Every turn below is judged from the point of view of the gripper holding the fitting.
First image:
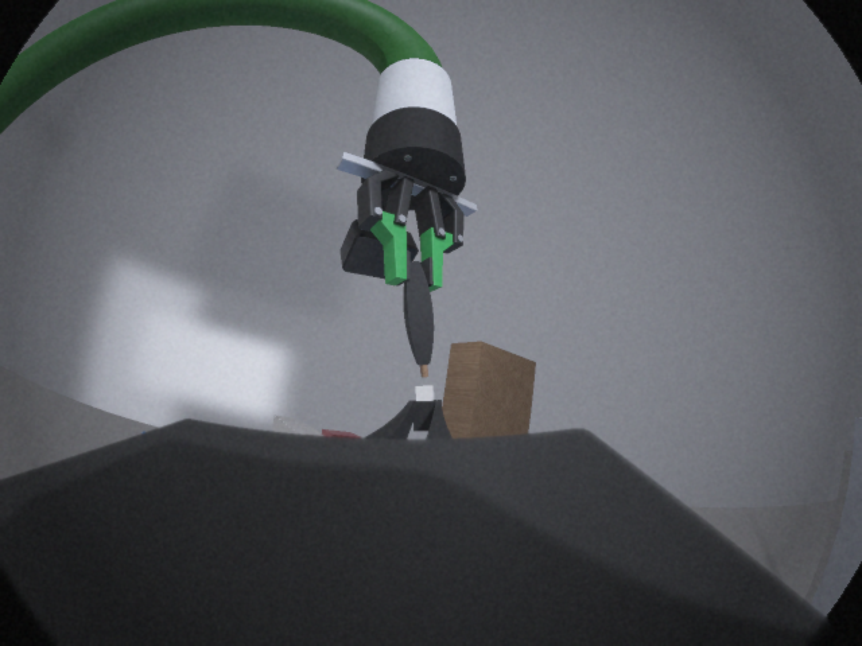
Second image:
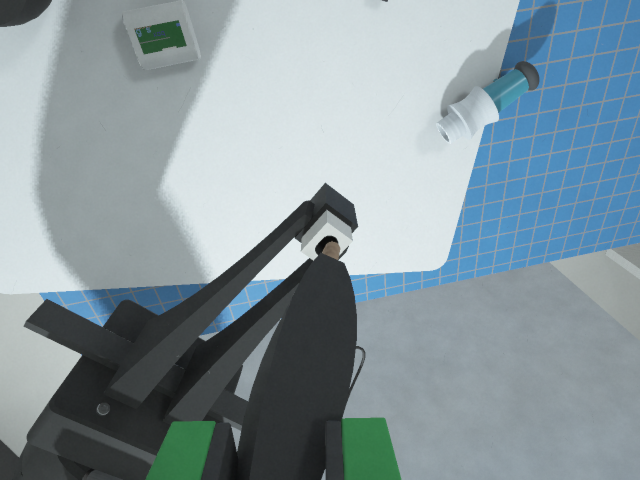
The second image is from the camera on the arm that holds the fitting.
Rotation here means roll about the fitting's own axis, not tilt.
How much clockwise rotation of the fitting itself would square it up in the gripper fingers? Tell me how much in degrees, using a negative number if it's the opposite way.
-24.0

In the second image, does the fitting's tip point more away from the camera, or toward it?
away
